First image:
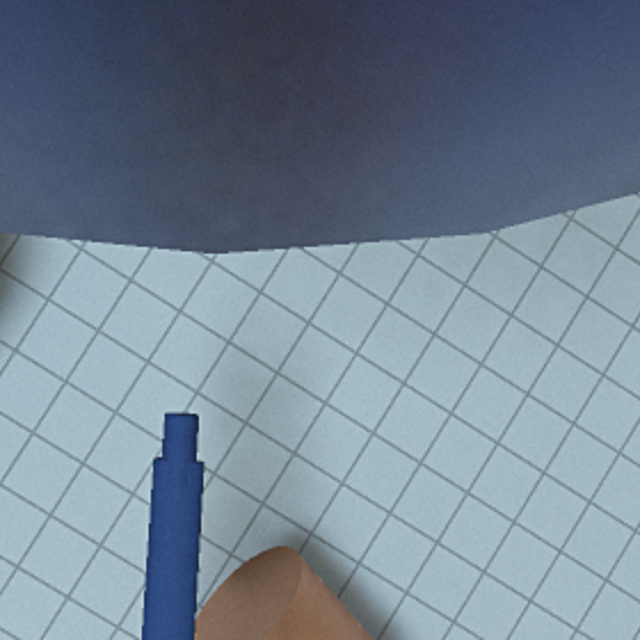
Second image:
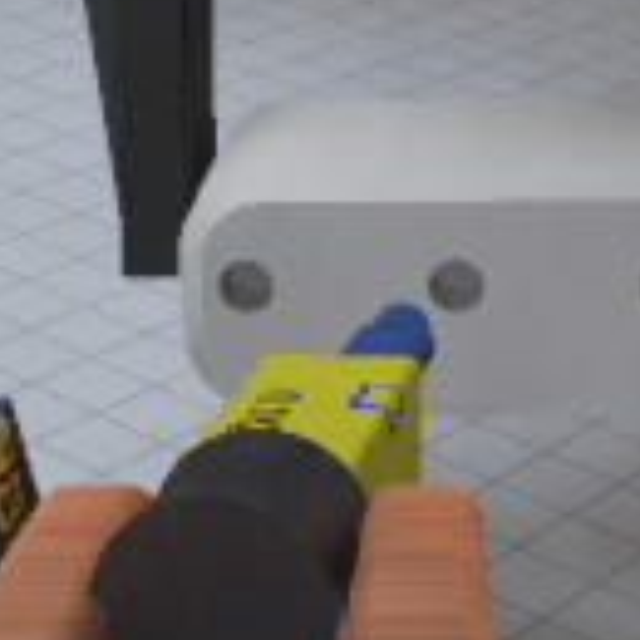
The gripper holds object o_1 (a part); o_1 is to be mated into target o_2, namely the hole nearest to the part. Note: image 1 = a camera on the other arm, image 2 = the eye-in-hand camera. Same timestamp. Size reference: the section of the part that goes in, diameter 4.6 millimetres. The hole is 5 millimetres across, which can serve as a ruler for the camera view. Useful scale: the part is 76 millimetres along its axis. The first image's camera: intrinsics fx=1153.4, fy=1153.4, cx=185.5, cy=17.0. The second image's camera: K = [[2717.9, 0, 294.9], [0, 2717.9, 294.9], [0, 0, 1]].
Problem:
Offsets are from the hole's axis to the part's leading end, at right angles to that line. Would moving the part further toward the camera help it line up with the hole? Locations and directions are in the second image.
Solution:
No
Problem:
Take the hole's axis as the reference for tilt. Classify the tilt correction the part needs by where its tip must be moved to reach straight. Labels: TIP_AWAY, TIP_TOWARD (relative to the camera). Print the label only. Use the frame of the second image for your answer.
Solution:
TIP_TOWARD
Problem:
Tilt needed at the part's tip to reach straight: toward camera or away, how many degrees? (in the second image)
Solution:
Toward, 8°
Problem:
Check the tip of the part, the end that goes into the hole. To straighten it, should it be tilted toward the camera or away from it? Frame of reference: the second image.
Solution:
Toward the camera
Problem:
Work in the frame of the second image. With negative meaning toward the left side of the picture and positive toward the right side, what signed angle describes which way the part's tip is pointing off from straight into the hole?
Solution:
+5°
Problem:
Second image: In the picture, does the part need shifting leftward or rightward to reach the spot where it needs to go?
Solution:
It needs shifting rightward.
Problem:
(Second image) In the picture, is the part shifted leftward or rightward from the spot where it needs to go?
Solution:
It's shifted leftward.
